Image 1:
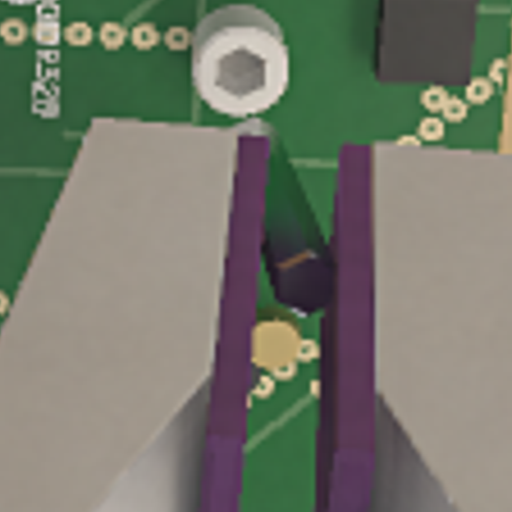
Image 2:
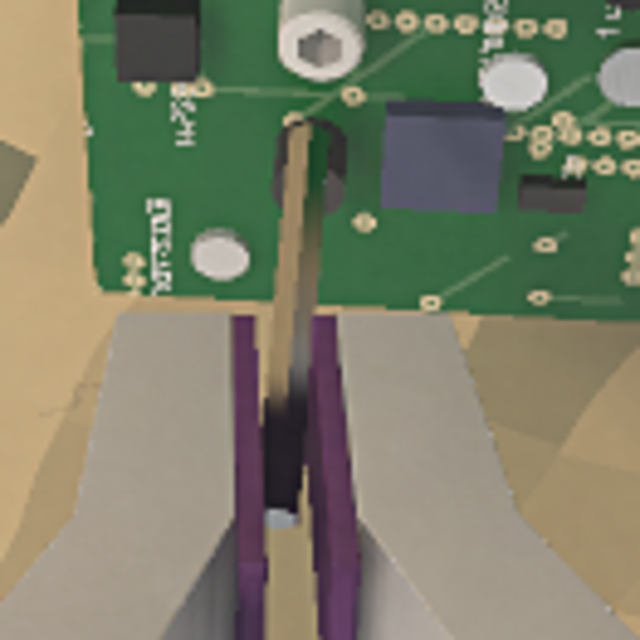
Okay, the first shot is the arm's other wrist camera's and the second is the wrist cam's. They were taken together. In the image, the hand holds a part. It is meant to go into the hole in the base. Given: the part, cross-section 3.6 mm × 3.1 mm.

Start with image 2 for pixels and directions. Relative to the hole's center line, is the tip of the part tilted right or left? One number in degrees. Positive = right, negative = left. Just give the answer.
0

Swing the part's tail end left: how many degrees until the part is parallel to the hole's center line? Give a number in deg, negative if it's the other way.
0

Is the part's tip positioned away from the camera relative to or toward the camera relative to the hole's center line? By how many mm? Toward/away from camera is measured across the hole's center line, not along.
toward, 0.4 mm

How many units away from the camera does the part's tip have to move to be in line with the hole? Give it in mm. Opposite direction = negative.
0.4

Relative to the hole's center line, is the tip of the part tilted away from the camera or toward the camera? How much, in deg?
toward, 11°
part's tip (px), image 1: [253, 140]
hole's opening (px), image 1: [241, 72]
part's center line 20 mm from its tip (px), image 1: [280, 214]
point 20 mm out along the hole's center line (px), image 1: [256, 185]
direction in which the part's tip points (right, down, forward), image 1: [-0.04, -0.13, 0.99]
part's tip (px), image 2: [310, 135]
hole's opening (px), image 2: [320, 49]
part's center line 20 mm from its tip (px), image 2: [291, 346]
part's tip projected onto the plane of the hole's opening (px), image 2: [317, 45]
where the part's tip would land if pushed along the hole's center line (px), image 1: [244, 78]
